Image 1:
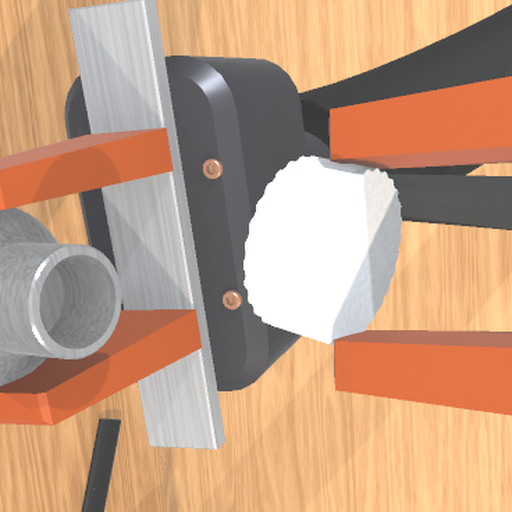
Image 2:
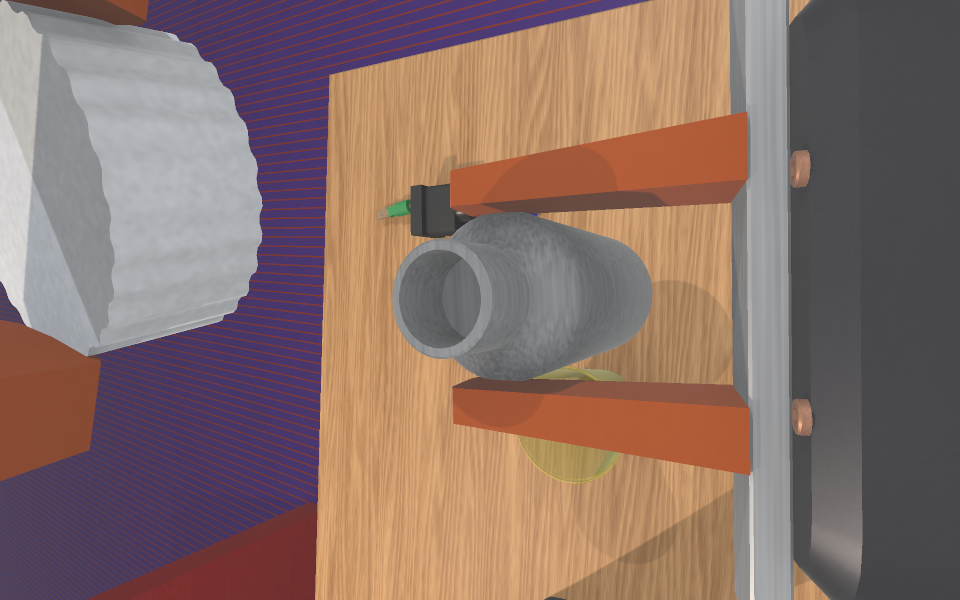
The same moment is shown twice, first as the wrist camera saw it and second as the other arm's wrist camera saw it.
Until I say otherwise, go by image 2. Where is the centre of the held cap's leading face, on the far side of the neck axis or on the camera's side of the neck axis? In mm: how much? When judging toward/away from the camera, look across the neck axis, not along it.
Camera's side, 1.1 mm
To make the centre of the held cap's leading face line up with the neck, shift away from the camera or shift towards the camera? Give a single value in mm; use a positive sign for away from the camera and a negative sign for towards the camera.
1.1
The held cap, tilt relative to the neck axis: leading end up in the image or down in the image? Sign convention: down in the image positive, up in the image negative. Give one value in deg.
-12
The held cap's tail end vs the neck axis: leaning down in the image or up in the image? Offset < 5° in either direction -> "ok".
Down
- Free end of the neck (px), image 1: x=79, y=301
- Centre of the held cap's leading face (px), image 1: x=297, y=242
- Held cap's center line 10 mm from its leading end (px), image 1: x=354, y=256
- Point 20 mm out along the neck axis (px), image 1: x=164, y=307
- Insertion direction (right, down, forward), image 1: [-0.90, -0.03, 0.43]
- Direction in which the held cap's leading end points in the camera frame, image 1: [-0.88, -0.23, 0.42]
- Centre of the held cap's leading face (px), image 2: x=172, y=187
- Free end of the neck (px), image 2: x=438, y=299
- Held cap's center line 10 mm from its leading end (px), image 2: x=42, y=192
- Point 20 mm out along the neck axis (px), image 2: x=357, y=301
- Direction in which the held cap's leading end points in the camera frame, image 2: [0.53, -0.22, 0.82]
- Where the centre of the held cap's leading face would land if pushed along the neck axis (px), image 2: x=447, y=233
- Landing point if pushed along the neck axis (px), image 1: x=77, y=238
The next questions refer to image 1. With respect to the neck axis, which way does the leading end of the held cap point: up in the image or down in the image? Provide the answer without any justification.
Up
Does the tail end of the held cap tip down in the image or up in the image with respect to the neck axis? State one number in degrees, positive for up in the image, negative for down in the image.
-12
